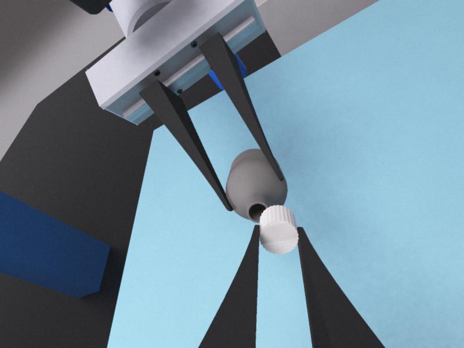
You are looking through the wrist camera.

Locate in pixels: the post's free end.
[258, 212]
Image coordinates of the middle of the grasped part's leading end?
[277, 221]
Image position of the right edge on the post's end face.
[269, 210]
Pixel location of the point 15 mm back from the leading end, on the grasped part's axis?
[278, 235]
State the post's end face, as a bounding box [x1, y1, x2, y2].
[246, 201, 269, 223]
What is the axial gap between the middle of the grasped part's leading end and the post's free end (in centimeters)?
1.27 cm
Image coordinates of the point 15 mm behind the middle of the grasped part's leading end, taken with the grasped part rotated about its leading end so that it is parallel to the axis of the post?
[280, 233]
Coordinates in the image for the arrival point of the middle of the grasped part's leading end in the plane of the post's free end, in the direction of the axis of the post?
[275, 212]
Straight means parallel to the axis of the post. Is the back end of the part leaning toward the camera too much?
No
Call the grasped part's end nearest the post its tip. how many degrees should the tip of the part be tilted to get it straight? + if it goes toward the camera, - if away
-5°
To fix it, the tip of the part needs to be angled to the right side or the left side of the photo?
It needs to be angled to the left side.
